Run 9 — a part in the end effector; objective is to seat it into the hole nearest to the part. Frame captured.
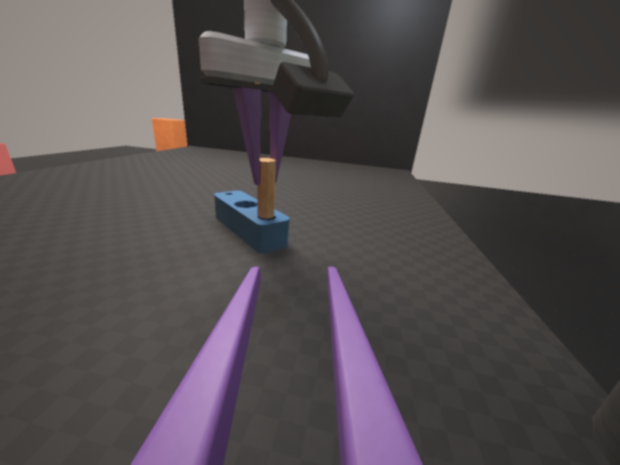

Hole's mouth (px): [266, 217]
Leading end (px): [266, 215]
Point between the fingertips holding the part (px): [265, 183]
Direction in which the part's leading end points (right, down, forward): [-0.07, 0.91, 0.42]
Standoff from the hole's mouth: 2.4 mm
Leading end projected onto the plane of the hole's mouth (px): [266, 216]
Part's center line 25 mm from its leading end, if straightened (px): [266, 196]
